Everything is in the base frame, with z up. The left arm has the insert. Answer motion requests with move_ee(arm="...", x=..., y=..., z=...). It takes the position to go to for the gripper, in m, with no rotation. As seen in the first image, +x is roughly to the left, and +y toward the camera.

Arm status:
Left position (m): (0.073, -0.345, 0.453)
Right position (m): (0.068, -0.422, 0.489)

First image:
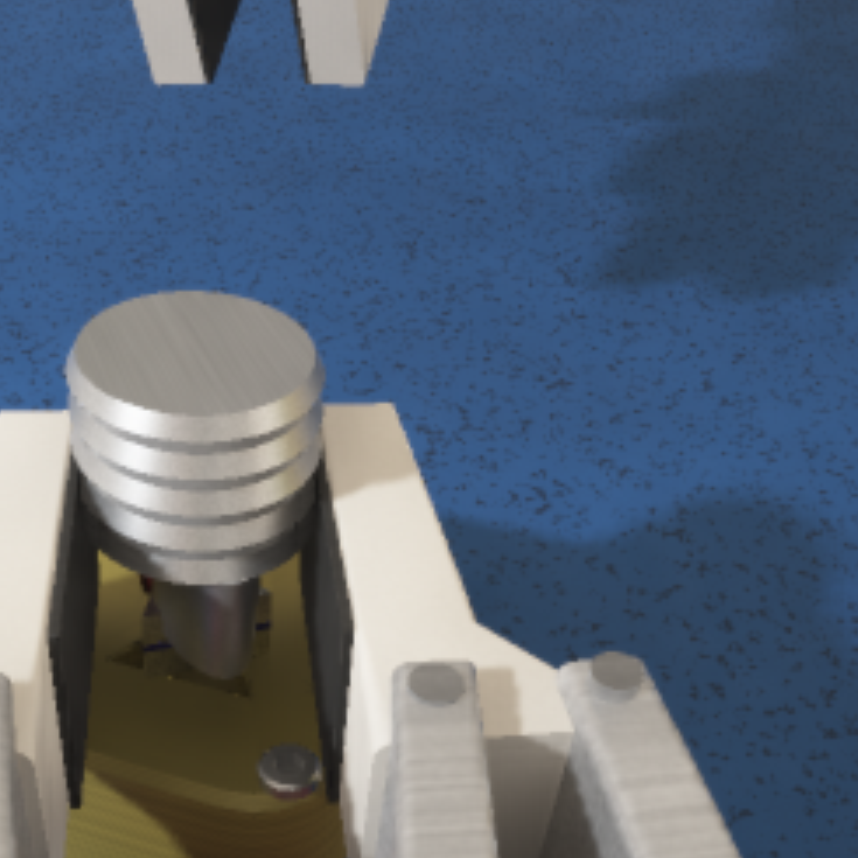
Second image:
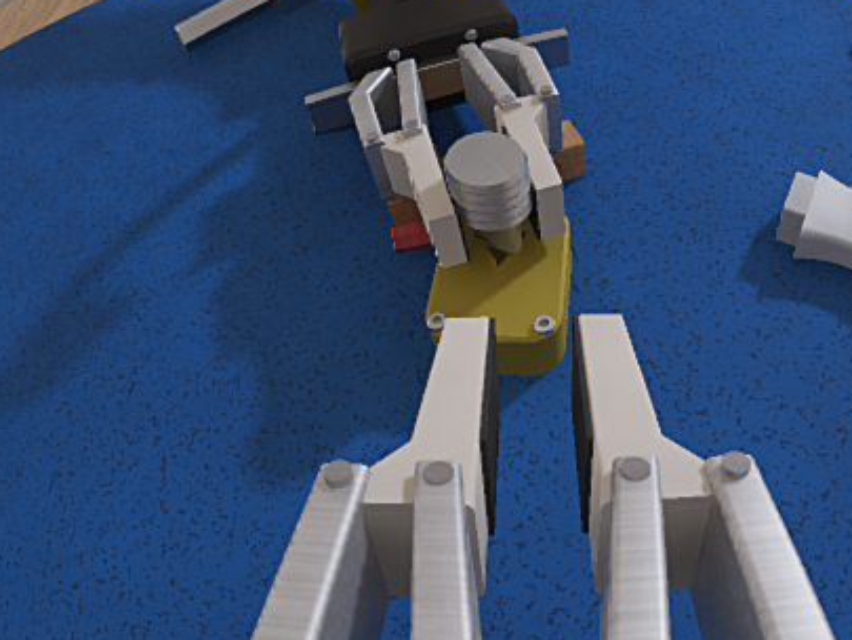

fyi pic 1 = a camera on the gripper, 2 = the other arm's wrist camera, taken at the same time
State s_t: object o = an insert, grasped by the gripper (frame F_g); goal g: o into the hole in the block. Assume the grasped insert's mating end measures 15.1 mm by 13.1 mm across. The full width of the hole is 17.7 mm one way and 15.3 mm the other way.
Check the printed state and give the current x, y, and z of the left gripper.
(0.073, -0.345, 0.453)
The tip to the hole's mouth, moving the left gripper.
move_ee(arm="left", x=0.073, y=-0.345, z=0.452)
